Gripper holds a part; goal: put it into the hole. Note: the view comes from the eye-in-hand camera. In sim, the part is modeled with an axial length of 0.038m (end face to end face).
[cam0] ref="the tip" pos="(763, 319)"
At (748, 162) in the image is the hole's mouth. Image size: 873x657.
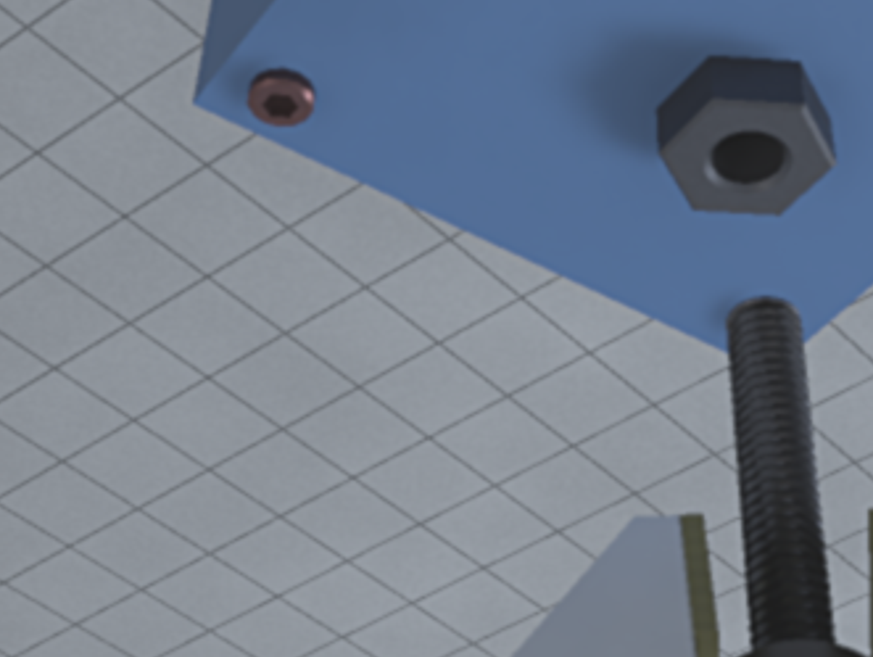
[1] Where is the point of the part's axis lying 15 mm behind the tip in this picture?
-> (777, 477)
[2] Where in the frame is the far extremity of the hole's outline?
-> (750, 188)
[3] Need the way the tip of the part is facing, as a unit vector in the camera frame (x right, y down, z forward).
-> [-0.03, -0.68, 0.73]
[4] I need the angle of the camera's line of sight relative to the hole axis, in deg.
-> 45°
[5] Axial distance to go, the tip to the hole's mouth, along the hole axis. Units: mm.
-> 18.4 mm
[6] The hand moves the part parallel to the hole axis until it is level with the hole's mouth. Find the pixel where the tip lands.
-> (747, 152)
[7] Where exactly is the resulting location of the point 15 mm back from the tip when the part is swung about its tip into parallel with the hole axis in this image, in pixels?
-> (777, 477)
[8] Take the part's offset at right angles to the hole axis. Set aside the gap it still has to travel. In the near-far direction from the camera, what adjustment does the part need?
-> Move it farther from the camera.
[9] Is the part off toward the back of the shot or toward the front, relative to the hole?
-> Toward the front
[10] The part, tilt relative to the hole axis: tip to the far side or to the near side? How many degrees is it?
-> 0°
